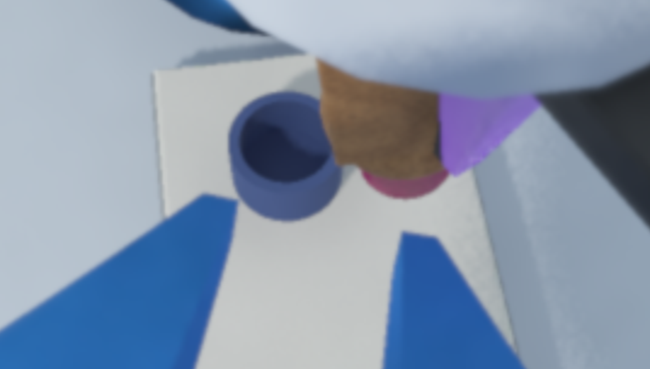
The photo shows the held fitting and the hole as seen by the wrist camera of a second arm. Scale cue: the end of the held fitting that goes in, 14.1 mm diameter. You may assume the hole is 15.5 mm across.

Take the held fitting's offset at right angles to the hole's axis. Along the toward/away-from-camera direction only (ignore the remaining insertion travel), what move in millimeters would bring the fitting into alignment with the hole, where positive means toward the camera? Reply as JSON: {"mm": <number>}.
{"mm": -12}

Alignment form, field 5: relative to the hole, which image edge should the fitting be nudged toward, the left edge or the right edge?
Left edge

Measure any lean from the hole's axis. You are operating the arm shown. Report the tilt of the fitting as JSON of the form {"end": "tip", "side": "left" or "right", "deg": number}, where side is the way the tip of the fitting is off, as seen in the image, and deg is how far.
{"end": "tip", "side": "right", "deg": 5}

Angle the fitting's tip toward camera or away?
toward

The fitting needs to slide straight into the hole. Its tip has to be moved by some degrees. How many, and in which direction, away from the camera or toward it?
2 degrees, toward the camera.

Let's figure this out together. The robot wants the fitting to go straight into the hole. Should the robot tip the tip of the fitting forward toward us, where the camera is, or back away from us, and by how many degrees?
Forward toward us, 2 degrees.
